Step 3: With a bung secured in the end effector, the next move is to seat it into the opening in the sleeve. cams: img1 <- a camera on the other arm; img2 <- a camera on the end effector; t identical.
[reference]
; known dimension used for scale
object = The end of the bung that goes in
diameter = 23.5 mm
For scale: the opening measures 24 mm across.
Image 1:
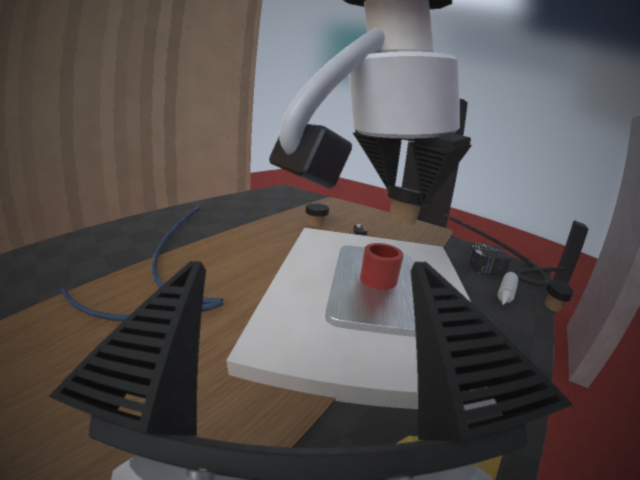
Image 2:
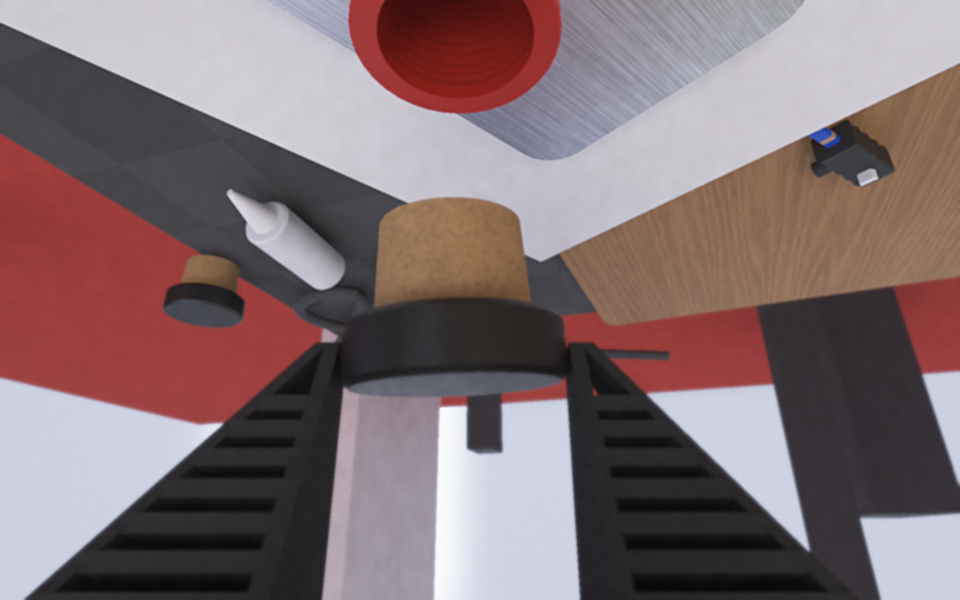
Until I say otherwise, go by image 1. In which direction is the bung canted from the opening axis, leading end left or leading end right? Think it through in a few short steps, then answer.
Leading end at (402, 220)
20 mm back along its center line: (407, 196)
If it were straight, that would be at (406, 196)
The difference has a component of 1.6 px right
At about 1.27 px/mm, that's 1.6 / 1.27 = 1.3 mm
Its rear end leans asin(1.3 / 20) = 4° that way, so its leading end points left
So: left

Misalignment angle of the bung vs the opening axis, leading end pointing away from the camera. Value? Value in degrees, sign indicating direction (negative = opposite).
-8

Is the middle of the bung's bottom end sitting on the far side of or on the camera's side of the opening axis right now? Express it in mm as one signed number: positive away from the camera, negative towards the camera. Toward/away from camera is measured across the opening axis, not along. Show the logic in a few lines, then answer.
Image 1: leading end at (402, 220), opening at (384, 250)
Image 2: leading end at (450, 227), opening at (455, 40)
Let g be the gap along the axis, d the offset away from image 1's camera, and s the offset to the right in image 1
s ≈ 9.7 mm
In image 1 it looks 26.6 mm out along the axis: 0.92 g + 0.4 d - 0.01 s = 26.6
In image 2 it looks -0.1 mm across the axis (right is positive): 0.7 d - 0.71 s = -0.1
Solving: g = 24.8 mm, d = 9.7 mm
So: 9.7

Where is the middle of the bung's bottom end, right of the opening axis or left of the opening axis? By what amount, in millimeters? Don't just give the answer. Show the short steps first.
Leading end at (402, 220), opening at (384, 250)
Gap along the axis ≈ 24.9 mm
Pushed straight in, it lands at (396, 248)
Its miss has a component of 11.8 px right
Scale that way ≈ 1.22 px/mm
Offset = 11.8 / 1.22 = 9.7 mm
So: 9.7 mm right

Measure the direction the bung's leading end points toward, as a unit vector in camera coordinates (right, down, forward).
[-0.18, 0.94, 0.28]

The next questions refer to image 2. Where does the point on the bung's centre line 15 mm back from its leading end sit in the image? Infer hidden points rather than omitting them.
(453, 320)

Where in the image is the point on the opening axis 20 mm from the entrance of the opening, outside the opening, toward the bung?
(453, 145)

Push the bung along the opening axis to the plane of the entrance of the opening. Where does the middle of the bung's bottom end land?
(453, 105)
